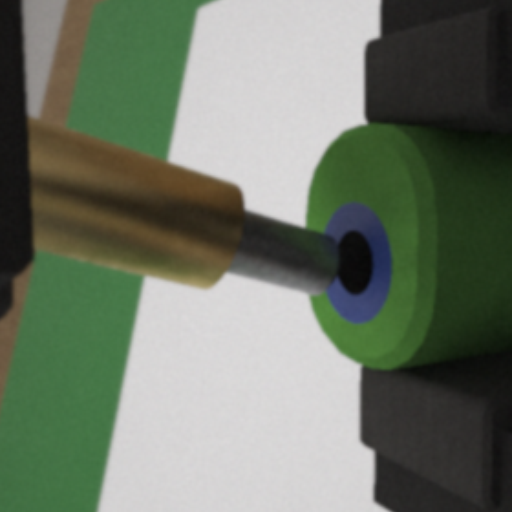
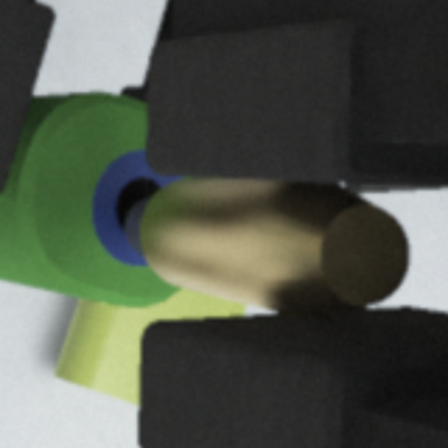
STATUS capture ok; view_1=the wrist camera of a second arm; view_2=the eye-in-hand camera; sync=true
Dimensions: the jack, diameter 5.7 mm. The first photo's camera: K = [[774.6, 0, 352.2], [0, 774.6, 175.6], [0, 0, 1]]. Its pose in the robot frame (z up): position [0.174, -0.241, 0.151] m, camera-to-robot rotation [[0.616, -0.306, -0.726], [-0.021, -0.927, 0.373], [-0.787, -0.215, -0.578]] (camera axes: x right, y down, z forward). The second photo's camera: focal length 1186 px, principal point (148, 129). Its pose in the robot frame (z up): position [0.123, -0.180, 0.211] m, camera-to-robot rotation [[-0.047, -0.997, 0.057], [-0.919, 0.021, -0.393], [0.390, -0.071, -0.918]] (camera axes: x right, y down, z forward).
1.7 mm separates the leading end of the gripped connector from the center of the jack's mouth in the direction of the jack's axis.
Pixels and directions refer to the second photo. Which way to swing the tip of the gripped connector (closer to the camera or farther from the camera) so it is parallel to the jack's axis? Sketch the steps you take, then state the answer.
If it were straight, the gripped connector would be seen about 34° from end-on
It's seen about 18° from end-on
Its tail end leans 34 - 18 = 16° closer to the camera, so its tip points farther from the camera
So: closer
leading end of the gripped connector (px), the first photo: (328, 267)
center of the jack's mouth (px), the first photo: (354, 262)
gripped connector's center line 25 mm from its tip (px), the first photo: (43, 186)
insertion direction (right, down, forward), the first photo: [0.81, 0.02, 0.59]
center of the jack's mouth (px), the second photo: (141, 208)
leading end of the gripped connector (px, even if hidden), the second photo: (151, 227)
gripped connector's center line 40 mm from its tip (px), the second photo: (359, 254)
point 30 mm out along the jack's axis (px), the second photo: (375, 228)
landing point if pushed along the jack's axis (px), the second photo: (141, 226)
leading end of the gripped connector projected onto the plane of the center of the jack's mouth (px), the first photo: (343, 266)
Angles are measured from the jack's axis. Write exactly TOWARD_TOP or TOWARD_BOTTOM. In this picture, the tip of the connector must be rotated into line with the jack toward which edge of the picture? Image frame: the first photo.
TOWARD_TOP
